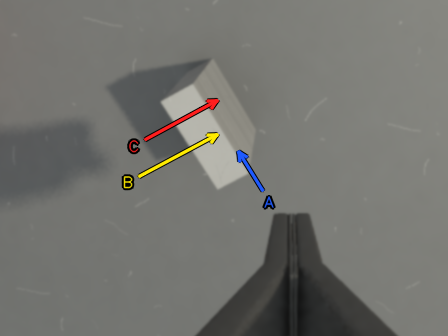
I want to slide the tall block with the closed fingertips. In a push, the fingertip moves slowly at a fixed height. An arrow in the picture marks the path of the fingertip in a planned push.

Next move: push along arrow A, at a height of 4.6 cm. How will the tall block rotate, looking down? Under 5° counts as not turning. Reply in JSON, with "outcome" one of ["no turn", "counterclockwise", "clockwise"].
{"outcome": "no turn"}
